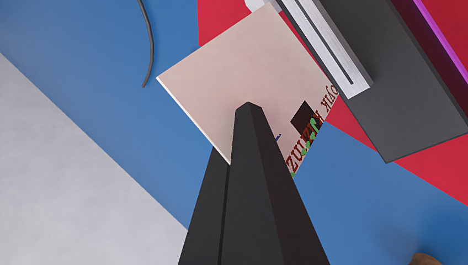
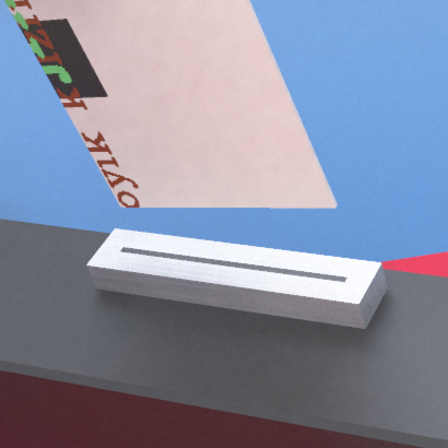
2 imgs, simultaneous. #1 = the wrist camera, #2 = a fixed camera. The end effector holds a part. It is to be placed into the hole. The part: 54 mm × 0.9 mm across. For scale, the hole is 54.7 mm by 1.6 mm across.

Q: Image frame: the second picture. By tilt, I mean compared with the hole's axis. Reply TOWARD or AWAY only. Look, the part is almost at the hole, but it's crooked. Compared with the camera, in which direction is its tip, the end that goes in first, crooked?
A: TOWARD
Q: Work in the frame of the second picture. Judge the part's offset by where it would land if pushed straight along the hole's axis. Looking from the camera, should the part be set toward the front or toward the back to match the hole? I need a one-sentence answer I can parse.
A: It should be set toward the front.
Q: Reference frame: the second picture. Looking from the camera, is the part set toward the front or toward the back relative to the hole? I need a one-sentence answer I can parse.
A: It is set toward the back.
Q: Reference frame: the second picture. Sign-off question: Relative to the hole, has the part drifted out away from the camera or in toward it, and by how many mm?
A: Out away from the camera, 3.6 mm
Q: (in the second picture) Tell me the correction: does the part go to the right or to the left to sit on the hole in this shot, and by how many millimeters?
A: To the left, 2.8 millimeters
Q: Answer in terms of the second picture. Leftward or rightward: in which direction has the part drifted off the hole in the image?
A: Rightward
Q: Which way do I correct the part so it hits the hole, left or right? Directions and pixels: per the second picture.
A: left
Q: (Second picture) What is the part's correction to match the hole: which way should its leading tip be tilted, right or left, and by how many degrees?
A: Left, 6.7 degrees
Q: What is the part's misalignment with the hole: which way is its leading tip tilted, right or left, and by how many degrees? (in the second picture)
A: Right, 6.7 degrees
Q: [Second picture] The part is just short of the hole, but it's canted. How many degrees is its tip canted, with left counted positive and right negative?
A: -6.7°
